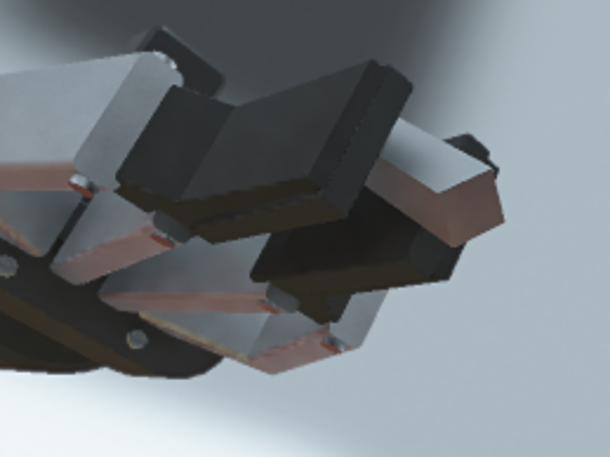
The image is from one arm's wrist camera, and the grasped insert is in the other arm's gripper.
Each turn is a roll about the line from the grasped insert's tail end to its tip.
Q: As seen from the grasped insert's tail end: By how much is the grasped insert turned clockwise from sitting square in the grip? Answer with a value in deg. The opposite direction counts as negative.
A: -32
